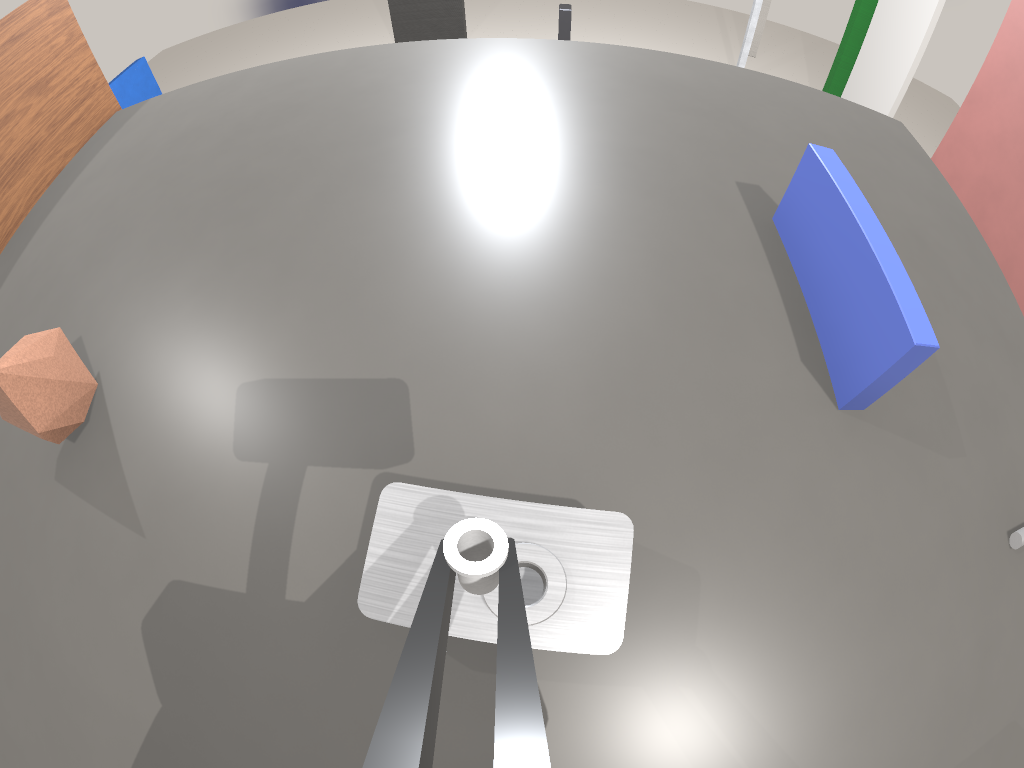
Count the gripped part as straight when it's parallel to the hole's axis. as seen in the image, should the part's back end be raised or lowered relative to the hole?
it should be lowered.
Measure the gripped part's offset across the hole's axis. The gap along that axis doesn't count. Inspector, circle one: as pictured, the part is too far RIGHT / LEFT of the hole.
Left
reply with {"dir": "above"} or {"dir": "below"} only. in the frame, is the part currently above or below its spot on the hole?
{"dir": "above"}
